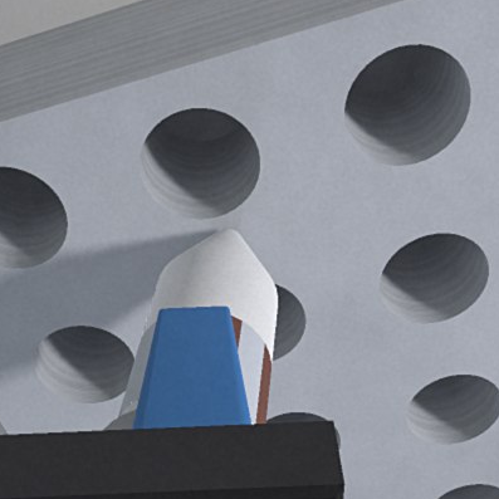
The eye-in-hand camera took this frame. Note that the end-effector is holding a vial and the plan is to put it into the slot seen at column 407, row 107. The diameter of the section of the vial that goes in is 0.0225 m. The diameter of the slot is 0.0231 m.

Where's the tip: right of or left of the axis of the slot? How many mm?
left, 38.5 mm
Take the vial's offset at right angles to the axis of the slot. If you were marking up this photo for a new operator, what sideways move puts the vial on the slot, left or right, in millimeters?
Right, 38.5 mm
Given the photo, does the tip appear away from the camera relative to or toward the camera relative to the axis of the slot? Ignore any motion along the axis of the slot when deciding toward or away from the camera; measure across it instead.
away
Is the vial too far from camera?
Yes
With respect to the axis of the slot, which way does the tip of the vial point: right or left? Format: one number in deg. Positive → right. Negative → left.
7
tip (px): (228, 240)
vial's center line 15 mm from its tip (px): (219, 283)
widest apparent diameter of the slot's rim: 133 px
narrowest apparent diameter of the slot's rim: 114 px
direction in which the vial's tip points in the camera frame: [0.11, -0.66, 0.75]
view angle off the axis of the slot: 27°
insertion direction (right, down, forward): [-0.03, -0.66, 0.75]
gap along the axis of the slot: 2.0 mm
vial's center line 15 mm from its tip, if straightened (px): (230, 283)
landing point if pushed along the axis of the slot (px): (227, 235)
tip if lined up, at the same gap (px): (409, 112)
